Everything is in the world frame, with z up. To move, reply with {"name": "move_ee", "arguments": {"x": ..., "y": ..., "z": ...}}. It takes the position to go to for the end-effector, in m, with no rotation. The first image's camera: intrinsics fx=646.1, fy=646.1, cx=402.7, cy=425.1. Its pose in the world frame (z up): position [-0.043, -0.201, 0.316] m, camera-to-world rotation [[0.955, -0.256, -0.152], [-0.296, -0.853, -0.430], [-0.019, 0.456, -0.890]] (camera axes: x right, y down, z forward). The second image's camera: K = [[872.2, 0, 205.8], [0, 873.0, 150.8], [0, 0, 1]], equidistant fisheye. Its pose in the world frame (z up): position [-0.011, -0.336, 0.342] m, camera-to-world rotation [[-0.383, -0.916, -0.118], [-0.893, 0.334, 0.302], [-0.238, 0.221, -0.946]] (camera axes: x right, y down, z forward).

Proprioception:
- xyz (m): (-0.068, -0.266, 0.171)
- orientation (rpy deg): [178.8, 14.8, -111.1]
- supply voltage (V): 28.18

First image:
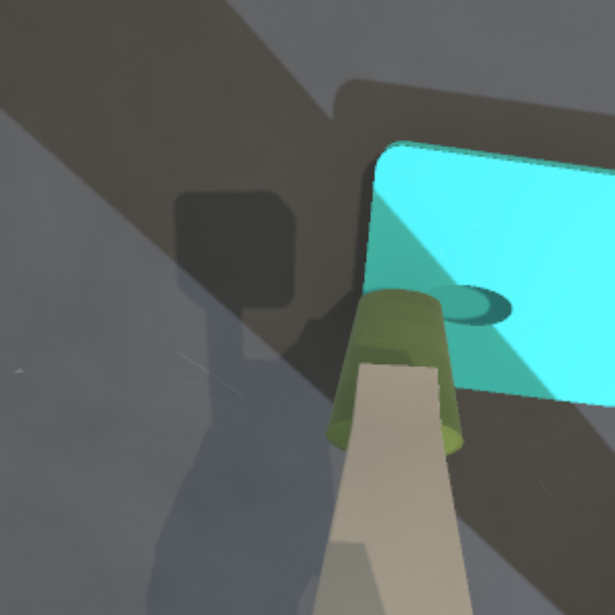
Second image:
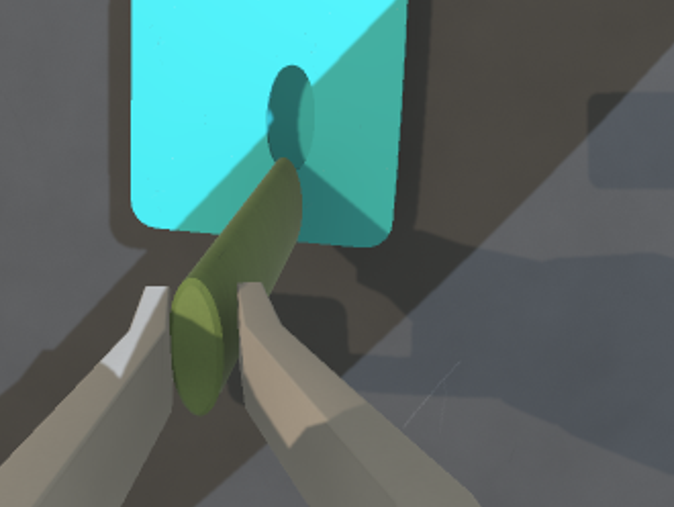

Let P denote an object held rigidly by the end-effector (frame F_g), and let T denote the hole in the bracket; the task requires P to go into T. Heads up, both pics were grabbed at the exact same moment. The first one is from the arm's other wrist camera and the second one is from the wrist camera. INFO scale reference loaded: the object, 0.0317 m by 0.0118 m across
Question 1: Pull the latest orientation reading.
[178.8, 14.8, -111.1]
